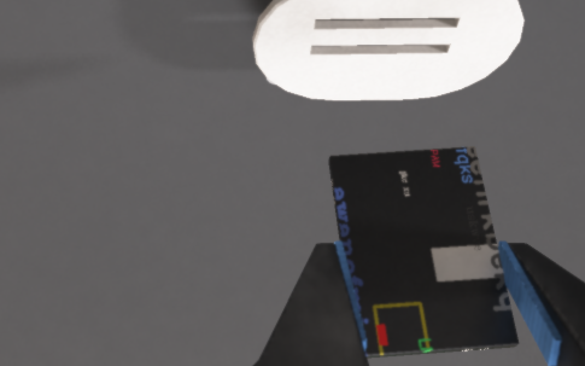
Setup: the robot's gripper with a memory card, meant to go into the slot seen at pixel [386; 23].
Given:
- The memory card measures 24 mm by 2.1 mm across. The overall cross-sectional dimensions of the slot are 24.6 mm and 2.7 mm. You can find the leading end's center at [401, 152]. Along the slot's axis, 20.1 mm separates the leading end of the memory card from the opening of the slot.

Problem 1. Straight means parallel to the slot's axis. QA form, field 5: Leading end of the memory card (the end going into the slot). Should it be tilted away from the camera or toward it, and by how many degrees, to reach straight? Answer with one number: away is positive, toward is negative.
10°
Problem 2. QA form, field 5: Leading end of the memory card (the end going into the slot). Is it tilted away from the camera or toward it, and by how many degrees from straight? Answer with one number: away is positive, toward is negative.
-10°
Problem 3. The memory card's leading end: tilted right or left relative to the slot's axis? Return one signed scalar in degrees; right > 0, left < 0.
0
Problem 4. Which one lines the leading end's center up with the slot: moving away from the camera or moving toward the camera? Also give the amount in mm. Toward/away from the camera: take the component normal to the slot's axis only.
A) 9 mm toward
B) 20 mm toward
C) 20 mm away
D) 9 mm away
A
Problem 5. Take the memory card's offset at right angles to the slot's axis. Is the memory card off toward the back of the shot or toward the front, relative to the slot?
Toward the back
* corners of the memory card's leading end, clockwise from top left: [329, 155], [475, 145], [471, 150], [328, 159]
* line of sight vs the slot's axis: 50°
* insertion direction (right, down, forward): [-0.02, -0.81, 0.58]
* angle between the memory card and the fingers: 41°
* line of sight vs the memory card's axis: 69°
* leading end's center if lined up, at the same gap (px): [404, 121]
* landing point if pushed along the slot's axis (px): [384, 57]
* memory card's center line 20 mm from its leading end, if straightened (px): [421, 265]
